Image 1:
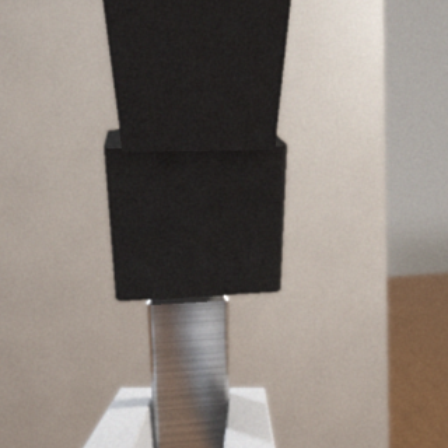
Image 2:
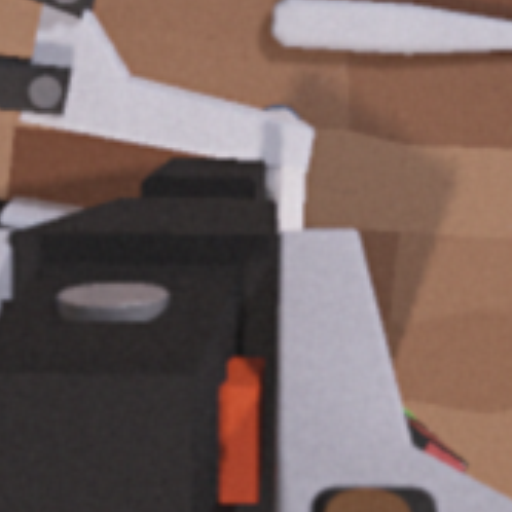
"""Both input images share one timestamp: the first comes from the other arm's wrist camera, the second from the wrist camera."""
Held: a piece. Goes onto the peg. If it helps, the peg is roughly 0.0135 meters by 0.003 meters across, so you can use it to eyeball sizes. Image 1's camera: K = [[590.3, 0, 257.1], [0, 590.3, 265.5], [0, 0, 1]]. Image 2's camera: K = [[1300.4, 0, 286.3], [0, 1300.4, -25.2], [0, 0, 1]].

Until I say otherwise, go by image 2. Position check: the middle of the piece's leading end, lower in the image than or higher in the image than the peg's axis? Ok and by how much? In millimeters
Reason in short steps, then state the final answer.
Leading end at (216, 250), peg at (268, 236)
Gap along the axis ≈ 5.4 mm
Pushed straight on, it lands at (218, 242)
Its miss has a component of 6.8 px down in the image
Scale that way ≈ 7.7 px/mm
Offset = 6.8 / 7.7 = 0.9 mm
So: Lower, 0.9 mm
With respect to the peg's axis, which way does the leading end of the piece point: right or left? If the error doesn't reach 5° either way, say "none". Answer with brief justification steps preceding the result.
Leading end at (216, 250)
50 mm back along its center line: (162, 347)
If it were straight, that would be at (183, 347)
The difference has a component of 21.2 px left
At about 11.33 px/mm, that's 21.2 / 11.33 = 1.9 mm
Its back end leans asin(1.9 / 50) = 2° that way, so its leading end points right
So: none
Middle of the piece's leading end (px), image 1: (196, 279)
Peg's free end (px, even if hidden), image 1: (188, 295)
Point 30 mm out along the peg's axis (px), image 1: (183, 104)
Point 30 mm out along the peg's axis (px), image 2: (263, 281)
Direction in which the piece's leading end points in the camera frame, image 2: [0.04, 0.04, 1.00]
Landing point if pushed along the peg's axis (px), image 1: (197, 312)
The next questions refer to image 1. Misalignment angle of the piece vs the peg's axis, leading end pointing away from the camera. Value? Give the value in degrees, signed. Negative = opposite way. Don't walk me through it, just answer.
2
